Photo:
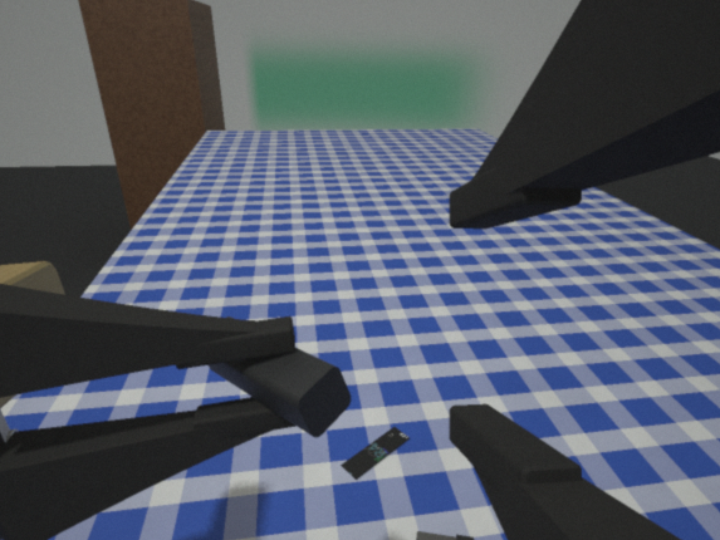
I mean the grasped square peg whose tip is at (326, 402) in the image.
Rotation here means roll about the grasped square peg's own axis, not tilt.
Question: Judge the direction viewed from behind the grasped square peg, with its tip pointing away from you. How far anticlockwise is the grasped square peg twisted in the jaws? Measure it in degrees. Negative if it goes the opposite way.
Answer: -14.9
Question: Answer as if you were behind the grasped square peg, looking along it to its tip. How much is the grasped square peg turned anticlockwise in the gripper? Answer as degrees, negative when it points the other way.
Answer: -14.9
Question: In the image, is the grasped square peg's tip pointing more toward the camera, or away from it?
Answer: toward
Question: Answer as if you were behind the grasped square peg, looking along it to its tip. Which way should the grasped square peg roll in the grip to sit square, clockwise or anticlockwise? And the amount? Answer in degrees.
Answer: 14.9 degrees anticlockwise
